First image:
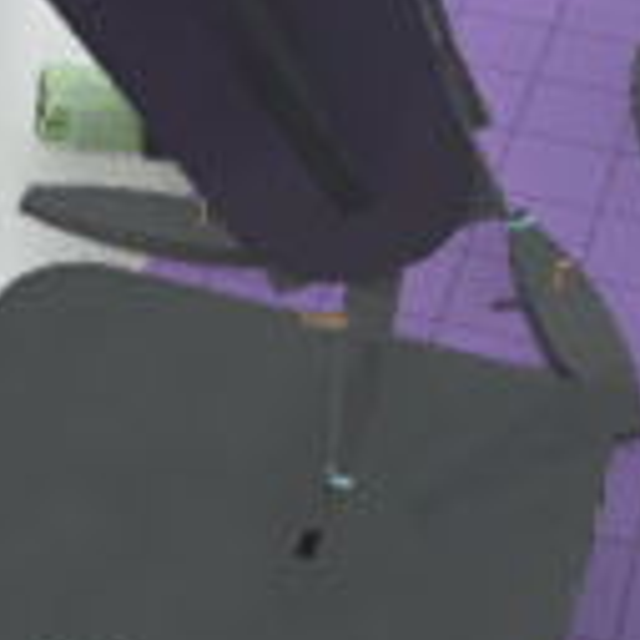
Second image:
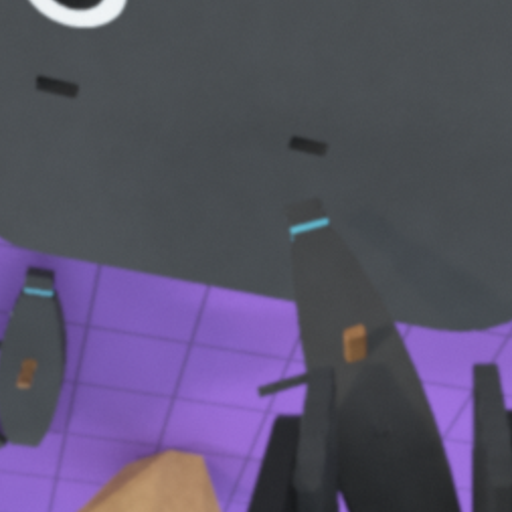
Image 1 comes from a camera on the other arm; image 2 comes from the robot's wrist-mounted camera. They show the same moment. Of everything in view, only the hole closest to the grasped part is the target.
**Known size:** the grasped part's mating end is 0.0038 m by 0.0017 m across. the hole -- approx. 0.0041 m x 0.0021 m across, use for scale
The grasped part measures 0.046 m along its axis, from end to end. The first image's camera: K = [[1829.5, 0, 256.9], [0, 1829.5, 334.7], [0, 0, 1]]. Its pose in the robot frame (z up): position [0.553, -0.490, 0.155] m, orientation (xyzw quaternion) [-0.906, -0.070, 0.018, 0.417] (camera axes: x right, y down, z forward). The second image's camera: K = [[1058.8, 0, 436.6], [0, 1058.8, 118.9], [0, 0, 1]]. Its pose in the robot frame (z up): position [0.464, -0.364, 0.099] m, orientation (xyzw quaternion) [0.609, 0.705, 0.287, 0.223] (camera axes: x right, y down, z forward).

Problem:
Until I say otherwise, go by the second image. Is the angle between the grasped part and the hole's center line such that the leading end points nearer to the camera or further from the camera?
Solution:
Nearer
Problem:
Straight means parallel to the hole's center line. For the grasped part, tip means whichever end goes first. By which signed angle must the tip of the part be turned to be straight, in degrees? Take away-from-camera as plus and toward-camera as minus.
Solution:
+4°
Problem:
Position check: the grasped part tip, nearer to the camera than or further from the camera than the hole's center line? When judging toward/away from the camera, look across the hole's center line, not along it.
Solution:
Further
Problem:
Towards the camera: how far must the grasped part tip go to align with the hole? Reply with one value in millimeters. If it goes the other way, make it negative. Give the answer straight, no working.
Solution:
2
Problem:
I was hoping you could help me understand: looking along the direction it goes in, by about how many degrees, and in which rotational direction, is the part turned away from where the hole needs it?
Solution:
20° counterclockwise
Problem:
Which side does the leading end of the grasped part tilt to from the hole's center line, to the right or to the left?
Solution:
Left
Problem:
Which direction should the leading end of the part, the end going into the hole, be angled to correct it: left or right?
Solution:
right
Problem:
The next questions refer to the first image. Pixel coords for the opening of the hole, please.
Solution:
[309, 543]
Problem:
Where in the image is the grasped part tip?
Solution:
[335, 502]
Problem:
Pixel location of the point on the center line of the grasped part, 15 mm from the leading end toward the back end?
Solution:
[358, 365]
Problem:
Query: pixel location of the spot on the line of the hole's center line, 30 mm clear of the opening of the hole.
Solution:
[324, 318]
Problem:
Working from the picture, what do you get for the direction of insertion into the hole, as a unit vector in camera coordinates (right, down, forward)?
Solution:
[-0.03, 0.76, 0.65]
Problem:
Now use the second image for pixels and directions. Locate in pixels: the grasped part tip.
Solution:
[301, 205]
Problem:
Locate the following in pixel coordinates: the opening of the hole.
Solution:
[308, 146]
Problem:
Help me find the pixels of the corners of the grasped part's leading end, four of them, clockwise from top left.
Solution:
[283, 205], [319, 196], [319, 206], [284, 215]
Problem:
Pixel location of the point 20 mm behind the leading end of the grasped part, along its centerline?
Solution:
[358, 371]
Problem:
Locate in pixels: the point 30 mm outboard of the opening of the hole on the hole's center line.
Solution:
[289, 388]
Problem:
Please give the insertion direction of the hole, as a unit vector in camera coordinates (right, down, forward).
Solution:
[-0.04, -0.68, 0.74]
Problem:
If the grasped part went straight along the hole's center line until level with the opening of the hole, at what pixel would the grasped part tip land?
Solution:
[305, 161]
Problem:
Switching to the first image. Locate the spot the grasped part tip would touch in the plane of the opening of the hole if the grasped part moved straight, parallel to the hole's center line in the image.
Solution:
[331, 547]
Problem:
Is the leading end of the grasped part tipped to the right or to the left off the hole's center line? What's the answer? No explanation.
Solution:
Left
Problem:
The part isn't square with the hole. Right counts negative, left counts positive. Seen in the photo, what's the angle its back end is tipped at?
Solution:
-5°
